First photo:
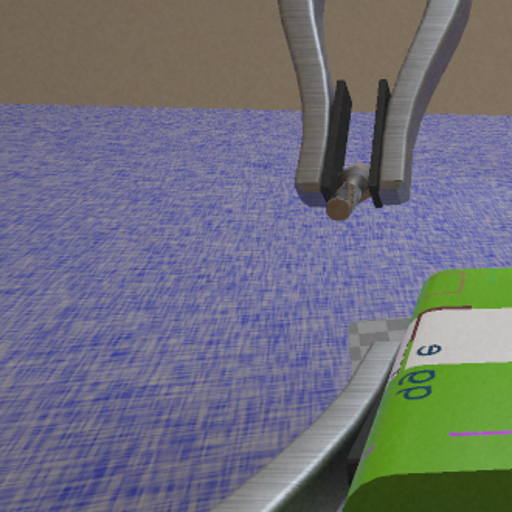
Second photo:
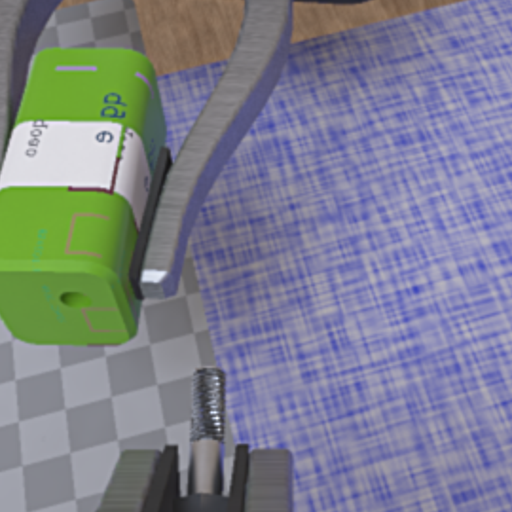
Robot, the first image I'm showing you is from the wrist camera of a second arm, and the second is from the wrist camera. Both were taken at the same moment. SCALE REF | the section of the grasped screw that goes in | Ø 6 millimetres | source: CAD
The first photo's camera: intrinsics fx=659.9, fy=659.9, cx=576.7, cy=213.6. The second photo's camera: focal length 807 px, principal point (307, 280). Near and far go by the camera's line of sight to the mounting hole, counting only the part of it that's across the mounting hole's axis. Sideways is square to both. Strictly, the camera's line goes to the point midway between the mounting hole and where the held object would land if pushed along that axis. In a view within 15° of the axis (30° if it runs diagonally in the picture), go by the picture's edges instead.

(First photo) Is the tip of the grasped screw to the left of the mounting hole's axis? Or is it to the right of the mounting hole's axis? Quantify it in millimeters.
36.3 mm left

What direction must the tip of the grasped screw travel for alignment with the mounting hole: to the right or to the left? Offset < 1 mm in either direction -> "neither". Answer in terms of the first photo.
right

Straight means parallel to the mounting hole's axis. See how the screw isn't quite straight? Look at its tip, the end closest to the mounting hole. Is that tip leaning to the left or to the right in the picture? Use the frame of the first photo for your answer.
Right

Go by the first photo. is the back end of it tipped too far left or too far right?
left
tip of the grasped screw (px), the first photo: (338, 210)
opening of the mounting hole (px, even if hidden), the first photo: (470, 320)
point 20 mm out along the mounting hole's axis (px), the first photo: (476, 282)
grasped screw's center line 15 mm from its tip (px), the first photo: (350, 192)
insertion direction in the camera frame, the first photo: [0.08, 0.30, -0.95]
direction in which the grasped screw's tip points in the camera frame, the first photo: [0.12, 0.30, -0.95]
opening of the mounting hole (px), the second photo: (75, 300)
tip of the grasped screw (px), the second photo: (209, 372)
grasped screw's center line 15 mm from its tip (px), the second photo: (206, 454)
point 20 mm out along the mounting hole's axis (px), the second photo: (58, 386)
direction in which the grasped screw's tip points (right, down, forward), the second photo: [-0.03, -0.84, 0.54]
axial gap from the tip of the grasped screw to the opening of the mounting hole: 24.9 mm
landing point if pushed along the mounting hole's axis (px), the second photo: (220, 255)
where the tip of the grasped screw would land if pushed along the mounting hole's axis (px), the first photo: (305, 246)

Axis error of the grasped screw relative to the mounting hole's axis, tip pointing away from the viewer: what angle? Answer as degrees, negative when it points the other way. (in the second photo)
1
